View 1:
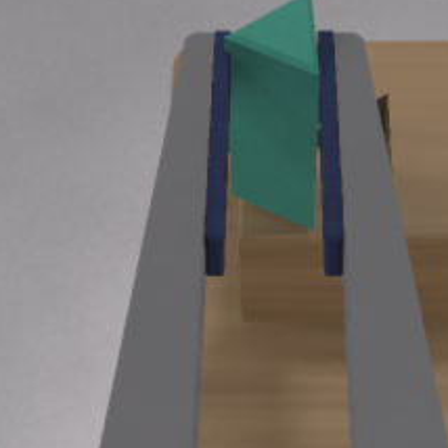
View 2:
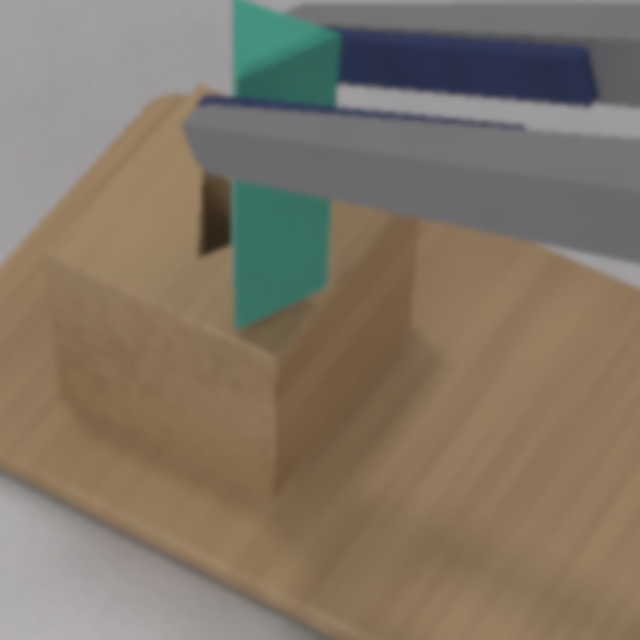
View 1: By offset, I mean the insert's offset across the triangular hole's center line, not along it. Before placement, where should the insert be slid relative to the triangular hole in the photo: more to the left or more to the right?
It should be slid more to the right.
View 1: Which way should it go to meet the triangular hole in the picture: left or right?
Right
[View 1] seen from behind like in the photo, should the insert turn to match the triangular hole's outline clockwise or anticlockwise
clockwise
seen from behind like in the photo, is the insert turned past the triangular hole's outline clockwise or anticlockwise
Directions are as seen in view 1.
anticlockwise
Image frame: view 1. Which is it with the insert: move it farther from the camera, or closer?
Move it farther from the camera, 9.1 mm.
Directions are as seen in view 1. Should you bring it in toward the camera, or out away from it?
Out away from it
